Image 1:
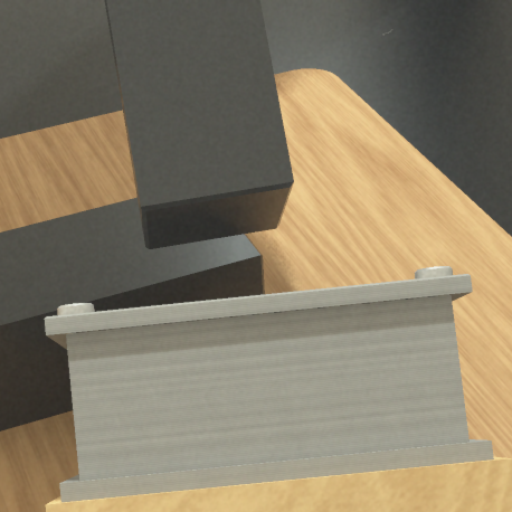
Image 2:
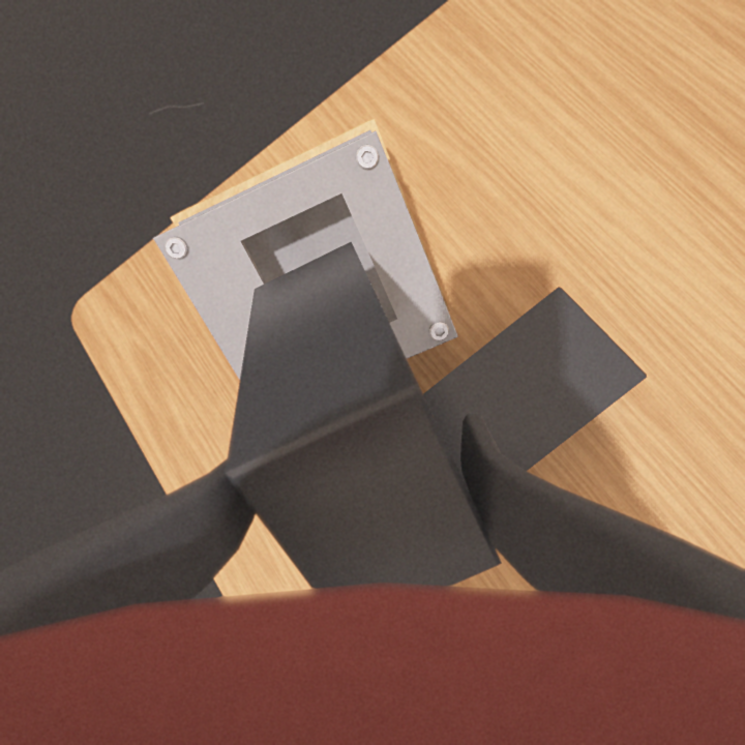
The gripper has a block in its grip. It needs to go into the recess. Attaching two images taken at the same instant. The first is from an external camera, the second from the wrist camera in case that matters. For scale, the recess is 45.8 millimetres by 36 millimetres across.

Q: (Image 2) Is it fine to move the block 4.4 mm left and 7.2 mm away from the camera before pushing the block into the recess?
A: No. That move goes the wrong way. Tilt the block's rear end 5.0° left, pivoting on its tip. Move the block 4.4 mm left and 7.2 mm toward the camera. Then slide it straight in.

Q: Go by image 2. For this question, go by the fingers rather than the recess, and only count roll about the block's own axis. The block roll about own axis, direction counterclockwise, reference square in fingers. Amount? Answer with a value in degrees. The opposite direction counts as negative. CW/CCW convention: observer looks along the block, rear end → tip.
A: 24.2
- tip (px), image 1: (215,220)
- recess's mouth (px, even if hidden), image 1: (228,313)
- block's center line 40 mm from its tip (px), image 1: (184,45)
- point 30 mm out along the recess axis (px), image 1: (213,170)
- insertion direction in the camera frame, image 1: [0.10, 0.99, -0.11]
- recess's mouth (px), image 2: (322,281)
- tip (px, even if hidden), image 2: (333,323)
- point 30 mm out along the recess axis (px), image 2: (319,309)
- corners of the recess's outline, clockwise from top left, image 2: (240,240), (341,193), (397,319), (304,359)
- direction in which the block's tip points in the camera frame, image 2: [-0.14, -0.44, 0.88]
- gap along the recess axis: 20.8 mm
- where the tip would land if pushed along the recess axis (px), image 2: (333,303)
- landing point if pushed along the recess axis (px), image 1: (225,316)

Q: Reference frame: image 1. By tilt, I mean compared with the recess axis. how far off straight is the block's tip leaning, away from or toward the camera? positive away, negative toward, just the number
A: -3.7°

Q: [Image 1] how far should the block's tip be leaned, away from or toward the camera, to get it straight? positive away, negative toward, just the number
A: +3.7°

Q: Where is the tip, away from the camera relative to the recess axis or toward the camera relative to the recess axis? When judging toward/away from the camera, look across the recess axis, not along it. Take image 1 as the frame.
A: away

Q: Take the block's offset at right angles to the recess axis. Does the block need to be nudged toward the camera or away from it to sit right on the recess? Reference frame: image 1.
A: Toward it
